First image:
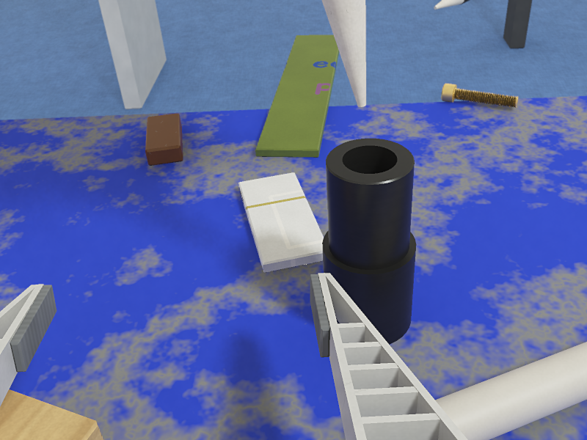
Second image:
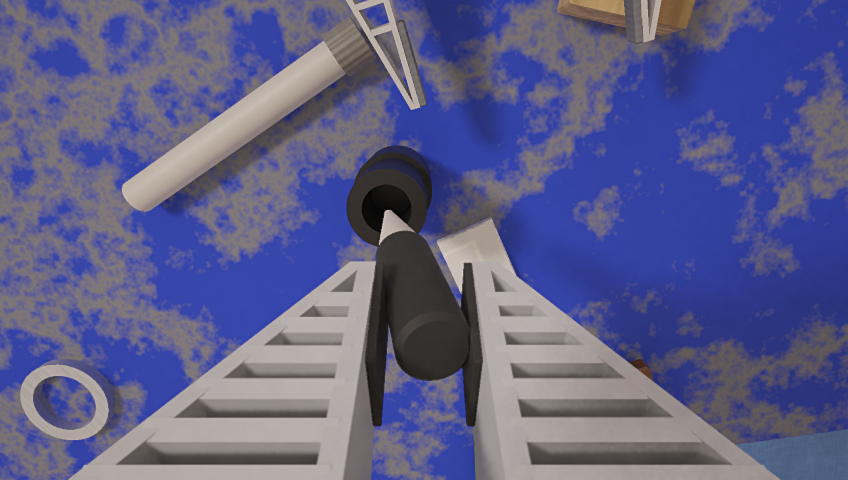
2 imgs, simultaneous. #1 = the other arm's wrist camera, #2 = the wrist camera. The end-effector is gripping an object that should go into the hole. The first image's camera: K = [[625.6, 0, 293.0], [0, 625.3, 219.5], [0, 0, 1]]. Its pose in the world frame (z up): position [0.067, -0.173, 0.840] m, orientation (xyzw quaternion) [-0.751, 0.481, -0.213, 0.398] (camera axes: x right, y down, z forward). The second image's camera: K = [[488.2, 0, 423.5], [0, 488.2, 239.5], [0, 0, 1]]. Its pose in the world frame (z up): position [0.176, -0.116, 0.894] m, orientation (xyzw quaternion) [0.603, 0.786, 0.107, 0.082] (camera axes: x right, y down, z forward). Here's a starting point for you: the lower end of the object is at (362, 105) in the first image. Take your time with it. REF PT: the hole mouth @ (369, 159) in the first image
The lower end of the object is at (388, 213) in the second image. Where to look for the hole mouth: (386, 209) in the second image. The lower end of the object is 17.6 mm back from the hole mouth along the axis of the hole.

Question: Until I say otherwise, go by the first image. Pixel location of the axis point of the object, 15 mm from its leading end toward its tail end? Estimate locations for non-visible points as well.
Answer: (352, 48)

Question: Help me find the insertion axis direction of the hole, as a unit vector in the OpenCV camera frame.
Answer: [0.06, 0.80, 0.59]

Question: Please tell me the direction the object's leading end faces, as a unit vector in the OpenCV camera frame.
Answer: [0.21, 0.85, 0.48]

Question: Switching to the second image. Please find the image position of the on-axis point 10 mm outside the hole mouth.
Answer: (384, 216)

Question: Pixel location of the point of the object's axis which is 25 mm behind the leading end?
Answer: (400, 248)

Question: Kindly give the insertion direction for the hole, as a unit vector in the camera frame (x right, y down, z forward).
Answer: [0.00, -0.27, 0.96]

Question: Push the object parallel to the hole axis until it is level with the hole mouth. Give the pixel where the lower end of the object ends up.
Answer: (392, 201)

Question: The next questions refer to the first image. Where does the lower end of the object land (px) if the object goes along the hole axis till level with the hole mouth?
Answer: (361, 163)

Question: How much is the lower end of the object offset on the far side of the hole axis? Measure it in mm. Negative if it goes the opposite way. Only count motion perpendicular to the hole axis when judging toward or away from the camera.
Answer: -2

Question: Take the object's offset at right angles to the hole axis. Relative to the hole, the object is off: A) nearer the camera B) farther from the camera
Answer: A

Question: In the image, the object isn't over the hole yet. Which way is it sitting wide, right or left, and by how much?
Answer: Left, 2 mm

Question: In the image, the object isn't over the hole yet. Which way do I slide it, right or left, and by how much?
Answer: Right, 2 mm

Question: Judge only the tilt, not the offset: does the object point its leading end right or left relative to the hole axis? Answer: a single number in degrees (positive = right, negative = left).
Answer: 9.2

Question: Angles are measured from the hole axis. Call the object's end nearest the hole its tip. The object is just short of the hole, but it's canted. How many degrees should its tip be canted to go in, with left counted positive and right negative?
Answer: +9.2°

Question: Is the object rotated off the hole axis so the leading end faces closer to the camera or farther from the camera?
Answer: Closer

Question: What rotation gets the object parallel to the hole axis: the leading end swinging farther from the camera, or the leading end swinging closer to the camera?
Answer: Farther

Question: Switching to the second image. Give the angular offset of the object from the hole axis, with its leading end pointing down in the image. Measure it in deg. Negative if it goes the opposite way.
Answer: -5.3

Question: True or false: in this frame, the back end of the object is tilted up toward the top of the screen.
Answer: False

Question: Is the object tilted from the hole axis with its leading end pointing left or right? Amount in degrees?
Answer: 9.8° left
